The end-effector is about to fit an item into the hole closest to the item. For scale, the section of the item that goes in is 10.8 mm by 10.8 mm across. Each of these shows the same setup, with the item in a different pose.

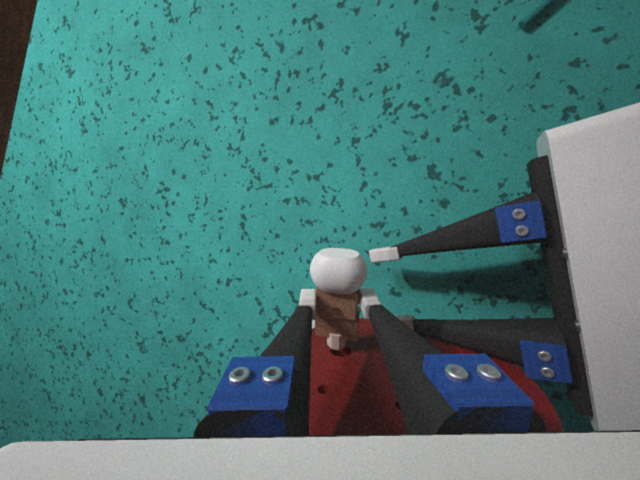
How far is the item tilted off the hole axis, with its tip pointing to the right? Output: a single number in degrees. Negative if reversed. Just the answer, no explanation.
-2

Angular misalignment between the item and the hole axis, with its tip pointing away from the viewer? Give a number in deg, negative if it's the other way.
+11
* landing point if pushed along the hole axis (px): (336, 350)

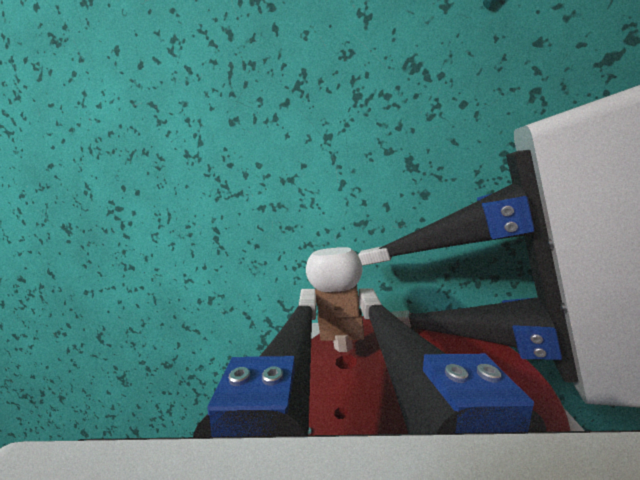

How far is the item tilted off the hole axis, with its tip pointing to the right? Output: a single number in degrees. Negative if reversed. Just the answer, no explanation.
0

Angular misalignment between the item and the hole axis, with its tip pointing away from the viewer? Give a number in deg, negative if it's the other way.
0
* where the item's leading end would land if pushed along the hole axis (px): (345, 361)
